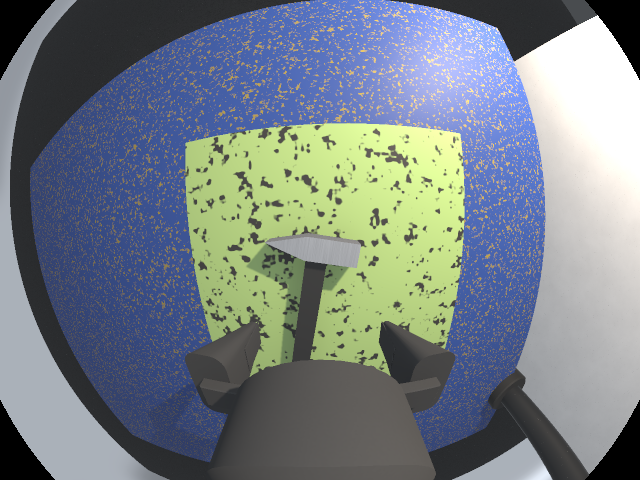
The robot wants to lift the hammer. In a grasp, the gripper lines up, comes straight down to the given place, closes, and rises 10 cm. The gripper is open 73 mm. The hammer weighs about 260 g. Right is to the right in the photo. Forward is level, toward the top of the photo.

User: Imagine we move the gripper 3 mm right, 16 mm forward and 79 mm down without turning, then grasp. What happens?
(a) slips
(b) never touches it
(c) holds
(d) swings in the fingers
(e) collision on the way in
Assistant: c

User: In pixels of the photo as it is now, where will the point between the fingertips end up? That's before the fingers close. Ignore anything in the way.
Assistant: [323, 269]

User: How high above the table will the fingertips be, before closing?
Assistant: 13 mm

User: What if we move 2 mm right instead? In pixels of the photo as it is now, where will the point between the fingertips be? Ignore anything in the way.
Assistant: [322, 333]

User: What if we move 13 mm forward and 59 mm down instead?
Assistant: [319, 279]

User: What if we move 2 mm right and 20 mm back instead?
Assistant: [322, 358]

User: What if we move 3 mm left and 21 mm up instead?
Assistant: [313, 357]
